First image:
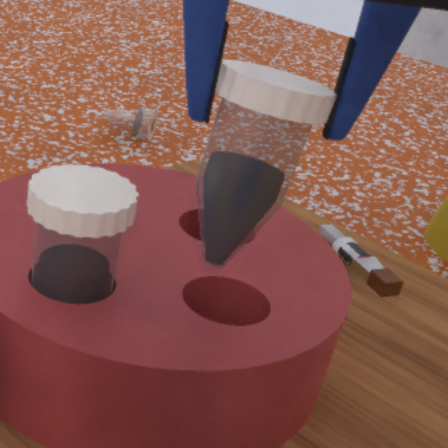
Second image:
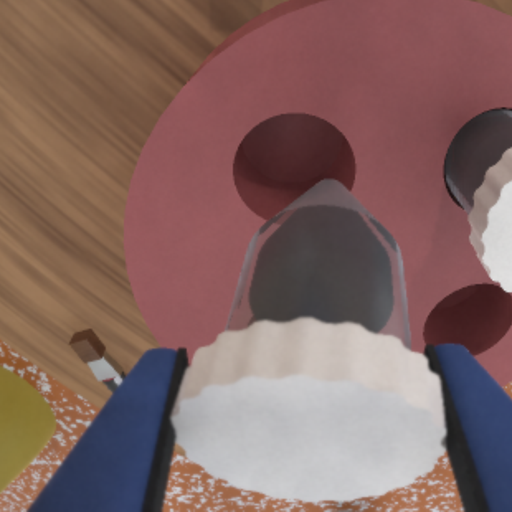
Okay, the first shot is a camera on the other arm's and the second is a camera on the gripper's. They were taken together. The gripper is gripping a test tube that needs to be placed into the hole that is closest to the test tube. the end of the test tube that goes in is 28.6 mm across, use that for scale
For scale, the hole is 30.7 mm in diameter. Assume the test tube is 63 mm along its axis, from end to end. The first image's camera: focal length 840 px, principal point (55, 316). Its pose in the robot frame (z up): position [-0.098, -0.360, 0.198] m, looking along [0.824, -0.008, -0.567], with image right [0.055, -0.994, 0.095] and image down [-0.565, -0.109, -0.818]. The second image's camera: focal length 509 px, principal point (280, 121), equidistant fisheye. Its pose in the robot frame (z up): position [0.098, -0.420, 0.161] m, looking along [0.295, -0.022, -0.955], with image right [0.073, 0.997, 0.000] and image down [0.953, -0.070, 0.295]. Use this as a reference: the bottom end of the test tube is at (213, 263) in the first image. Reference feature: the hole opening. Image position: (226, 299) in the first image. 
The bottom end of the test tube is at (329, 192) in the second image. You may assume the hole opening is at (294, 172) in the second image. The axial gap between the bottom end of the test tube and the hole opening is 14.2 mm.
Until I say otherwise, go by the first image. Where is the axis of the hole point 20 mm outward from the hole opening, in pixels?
(238, 249)
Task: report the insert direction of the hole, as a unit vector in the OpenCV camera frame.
[-0.09, 0.82, 0.57]
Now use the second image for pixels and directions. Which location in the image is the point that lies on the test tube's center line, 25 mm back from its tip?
(323, 266)
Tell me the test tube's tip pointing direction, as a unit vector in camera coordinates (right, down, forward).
[0.12, -0.42, 0.90]
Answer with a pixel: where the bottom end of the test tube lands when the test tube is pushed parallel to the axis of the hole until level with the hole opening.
(324, 168)
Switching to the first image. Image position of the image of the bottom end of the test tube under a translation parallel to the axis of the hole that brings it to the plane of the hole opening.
(205, 298)
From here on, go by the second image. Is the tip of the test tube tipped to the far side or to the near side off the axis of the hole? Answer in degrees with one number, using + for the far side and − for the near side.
-7
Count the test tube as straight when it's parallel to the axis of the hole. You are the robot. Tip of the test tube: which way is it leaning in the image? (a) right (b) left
a
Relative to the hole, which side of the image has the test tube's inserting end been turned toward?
Right
